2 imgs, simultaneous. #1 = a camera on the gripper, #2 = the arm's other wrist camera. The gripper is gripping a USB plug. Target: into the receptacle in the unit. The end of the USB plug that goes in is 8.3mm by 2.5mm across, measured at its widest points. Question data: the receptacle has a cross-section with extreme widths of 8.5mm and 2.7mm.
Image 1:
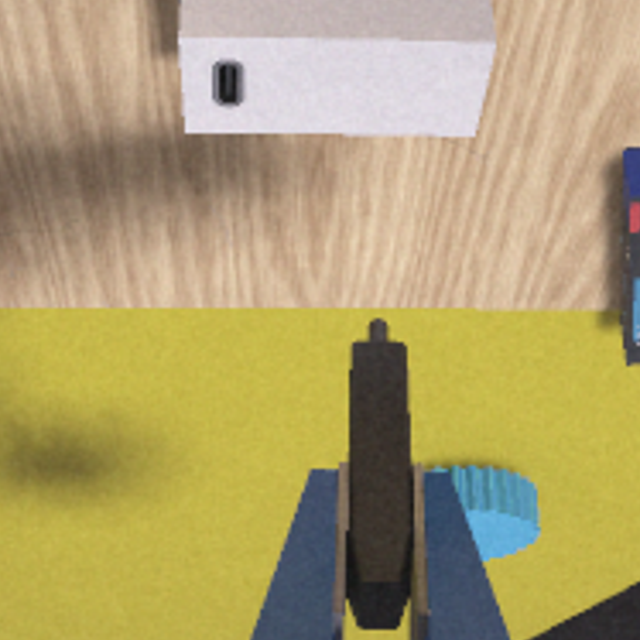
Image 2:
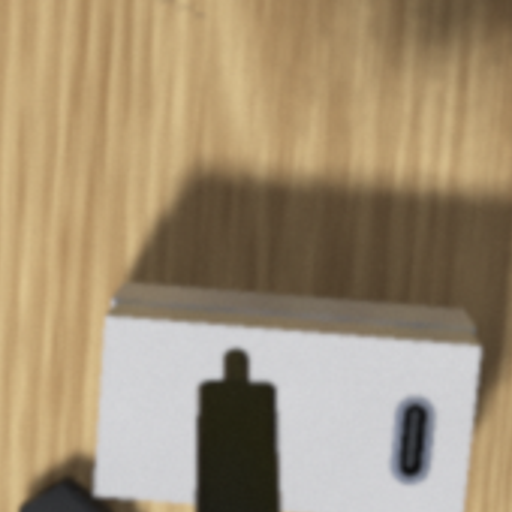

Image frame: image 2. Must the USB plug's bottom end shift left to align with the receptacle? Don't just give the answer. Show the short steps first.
Leading end at [235, 382], receptacle at [412, 440]
Gap along the axis ≈ 34.5 mm
Pushed straight in, it lands at [244, 327]
Its miss has a component of 170.5 px left
Scale that way ≈ 8.87 px/mm
Offset = 170.5 / 8.87 = 19.2 mm
Answer: no

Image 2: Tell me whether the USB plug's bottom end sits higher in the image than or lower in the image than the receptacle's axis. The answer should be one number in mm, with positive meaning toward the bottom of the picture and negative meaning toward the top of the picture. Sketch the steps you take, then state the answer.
Leading end at [235, 382], receptacle at [412, 440]
Gap along the axis ≈ 34.5 mm
Pushed straight in, it lands at [244, 327]
Its miss has a component of 110.7 px toward the top of the picture
Scale that way ≈ 8.69 px/mm
Offset = 110.7 / 8.69 = 12.7 mm
Answer: -12.7

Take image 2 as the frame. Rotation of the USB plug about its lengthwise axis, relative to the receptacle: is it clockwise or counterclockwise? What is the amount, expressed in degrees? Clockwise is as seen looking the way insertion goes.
counterclockwise, 3 degrees

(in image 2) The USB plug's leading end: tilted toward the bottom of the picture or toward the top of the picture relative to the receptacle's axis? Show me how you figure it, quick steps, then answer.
Leading end at [235, 382]
10 mm back along its center line: [235, 448]
If it were straight, that would be at [231, 402]
The difference has a component of 48.3 px toward the bottom of the picture
At about 10.97 px/mm, that's 48.3 / 10.97 = 4.4 mm
Its tail end leans asin(4.4 / 10) = 26° that way, so its leading end points toward the top of the picture
Answer: up
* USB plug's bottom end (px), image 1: [377, 343]
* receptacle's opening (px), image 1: [228, 83]
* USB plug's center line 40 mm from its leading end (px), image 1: [378, 560]
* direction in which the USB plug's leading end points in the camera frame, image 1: [0.03, -0.62, 0.79]
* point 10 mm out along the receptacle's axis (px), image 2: [418, 459]
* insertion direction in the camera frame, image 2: [0.07, -0.21, 0.98]
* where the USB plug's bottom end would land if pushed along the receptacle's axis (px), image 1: [367, 134]
